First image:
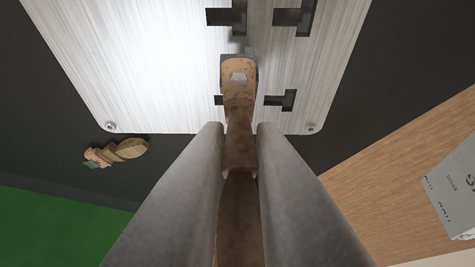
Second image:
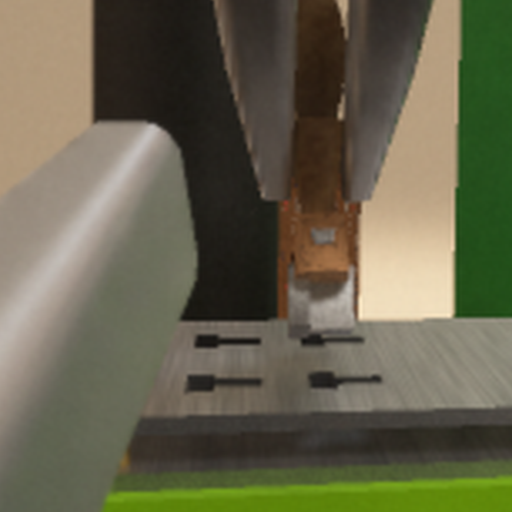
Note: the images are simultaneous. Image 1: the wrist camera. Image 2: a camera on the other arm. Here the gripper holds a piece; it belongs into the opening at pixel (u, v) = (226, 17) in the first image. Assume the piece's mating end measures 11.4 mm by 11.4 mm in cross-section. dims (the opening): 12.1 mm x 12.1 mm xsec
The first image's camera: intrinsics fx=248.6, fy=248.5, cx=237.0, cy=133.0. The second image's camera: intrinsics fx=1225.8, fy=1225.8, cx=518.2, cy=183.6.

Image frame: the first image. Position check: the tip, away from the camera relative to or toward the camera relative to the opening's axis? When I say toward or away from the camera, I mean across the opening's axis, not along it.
Away

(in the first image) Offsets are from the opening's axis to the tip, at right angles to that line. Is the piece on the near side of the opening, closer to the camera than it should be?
No

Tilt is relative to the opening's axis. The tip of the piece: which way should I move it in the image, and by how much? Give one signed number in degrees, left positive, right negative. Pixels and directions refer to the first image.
-3°

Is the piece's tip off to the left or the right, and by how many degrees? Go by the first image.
The left, 3°

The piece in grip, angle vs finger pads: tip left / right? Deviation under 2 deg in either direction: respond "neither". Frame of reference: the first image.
neither

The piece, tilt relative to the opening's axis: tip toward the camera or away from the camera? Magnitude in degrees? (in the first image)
Toward, 22 deg

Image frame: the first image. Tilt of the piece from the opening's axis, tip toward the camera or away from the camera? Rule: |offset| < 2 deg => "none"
Toward

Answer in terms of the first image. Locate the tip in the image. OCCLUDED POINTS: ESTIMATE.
(238, 57)

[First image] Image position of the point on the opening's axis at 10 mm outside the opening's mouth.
(225, 33)

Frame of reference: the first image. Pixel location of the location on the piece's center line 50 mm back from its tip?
(240, 224)

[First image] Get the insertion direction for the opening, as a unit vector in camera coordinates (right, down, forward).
[0.01, -0.77, 0.64]

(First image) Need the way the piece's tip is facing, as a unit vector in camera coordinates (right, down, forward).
[-0.01, -0.95, 0.32]

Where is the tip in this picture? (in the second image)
(321, 332)

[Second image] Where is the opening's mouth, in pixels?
(345, 379)

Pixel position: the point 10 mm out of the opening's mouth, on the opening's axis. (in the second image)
(346, 322)

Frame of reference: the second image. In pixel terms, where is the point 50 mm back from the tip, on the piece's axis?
(314, 73)

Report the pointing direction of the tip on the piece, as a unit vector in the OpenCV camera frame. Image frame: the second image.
[0.07, 0.96, -0.28]

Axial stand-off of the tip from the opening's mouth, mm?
6.3 mm

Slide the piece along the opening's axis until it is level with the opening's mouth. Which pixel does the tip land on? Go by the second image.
(320, 367)

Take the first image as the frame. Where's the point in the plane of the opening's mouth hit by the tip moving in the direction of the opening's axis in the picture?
(238, 47)

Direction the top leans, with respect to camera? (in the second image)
Away from the camera.

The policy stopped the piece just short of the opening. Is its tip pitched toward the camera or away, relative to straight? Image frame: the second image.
Its tip is pitched toward the camera.

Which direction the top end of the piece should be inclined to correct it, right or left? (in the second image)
It should be inclined to the right.

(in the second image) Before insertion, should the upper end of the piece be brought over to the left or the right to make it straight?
right
